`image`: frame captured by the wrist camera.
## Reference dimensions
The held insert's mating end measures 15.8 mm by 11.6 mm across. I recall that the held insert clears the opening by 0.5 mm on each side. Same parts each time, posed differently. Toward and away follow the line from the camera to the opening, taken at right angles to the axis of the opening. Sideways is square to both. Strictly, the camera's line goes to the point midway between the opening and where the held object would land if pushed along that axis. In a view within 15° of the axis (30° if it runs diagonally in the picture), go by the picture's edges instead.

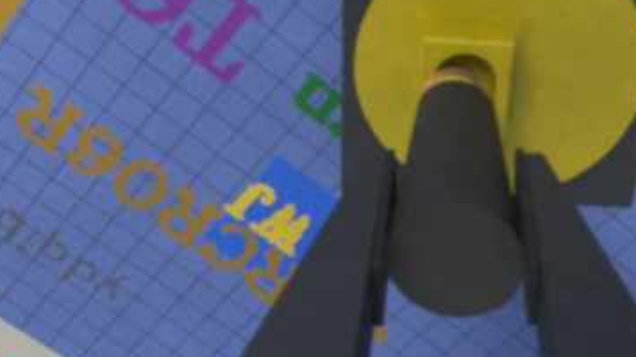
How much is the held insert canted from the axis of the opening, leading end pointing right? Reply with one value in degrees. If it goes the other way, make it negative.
0
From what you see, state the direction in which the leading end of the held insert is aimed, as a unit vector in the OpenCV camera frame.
[-0.01, -0.47, 0.88]

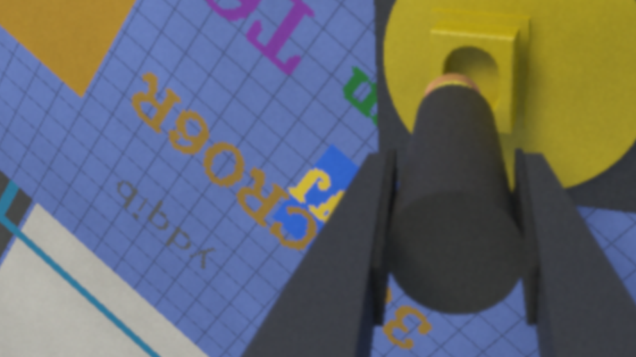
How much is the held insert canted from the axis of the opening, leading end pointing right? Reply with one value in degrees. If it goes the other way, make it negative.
-14
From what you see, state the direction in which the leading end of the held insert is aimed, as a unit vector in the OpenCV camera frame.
[-0.02, -0.42, 0.91]

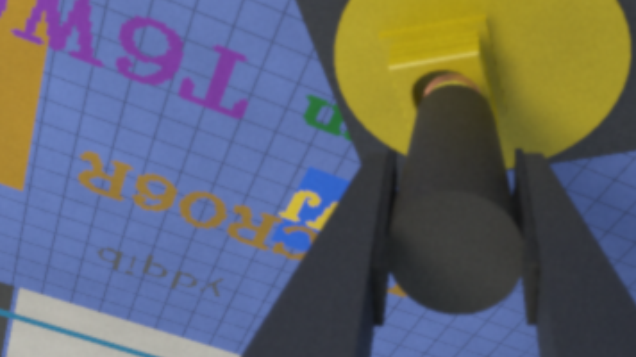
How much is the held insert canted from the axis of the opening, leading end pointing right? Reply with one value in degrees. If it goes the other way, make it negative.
0
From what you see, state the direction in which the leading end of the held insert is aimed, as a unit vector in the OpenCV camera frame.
[-0.02, -0.42, 0.91]

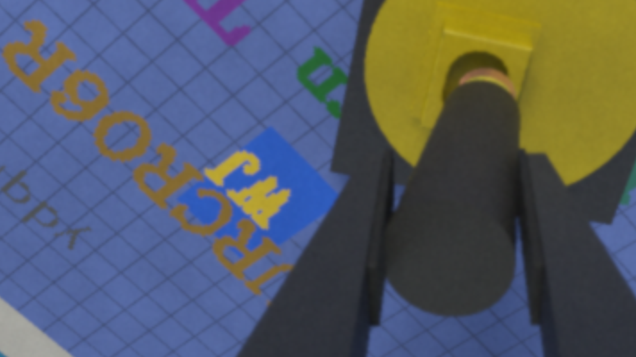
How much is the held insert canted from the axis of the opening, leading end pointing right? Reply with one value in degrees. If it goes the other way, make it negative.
9
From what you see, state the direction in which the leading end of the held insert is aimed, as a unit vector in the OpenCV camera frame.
[0.13, -0.47, 0.88]

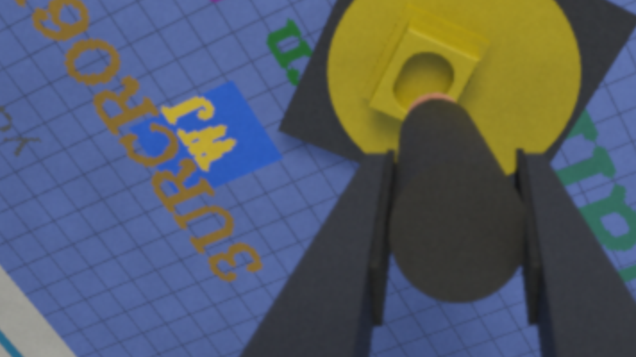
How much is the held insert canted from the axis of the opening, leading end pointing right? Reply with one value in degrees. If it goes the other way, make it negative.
-5
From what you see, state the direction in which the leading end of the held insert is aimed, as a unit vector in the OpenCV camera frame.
[-0.12, -0.24, 0.96]

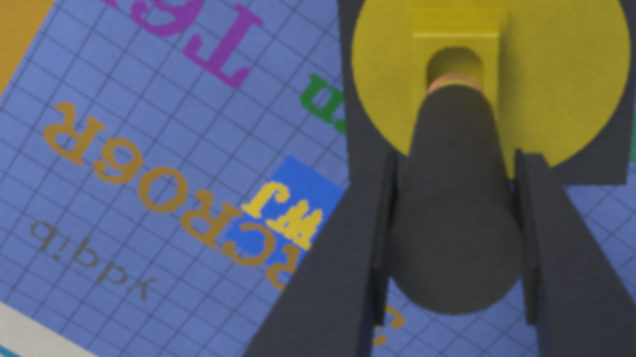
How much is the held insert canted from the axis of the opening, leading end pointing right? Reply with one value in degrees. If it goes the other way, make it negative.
0
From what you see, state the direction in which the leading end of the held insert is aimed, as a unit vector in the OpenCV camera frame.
[-0.02, -0.42, 0.91]

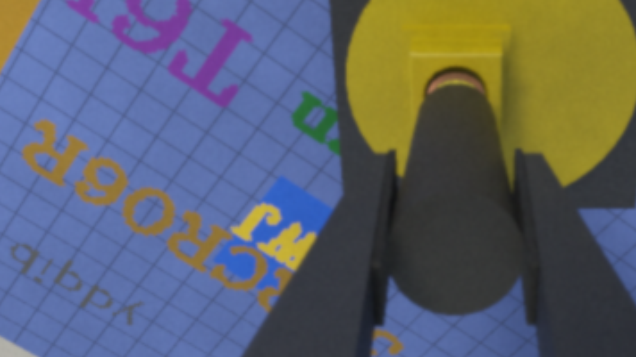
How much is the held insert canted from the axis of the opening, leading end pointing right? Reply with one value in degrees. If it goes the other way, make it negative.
0
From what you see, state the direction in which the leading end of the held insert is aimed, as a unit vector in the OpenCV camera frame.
[-0.02, -0.42, 0.91]
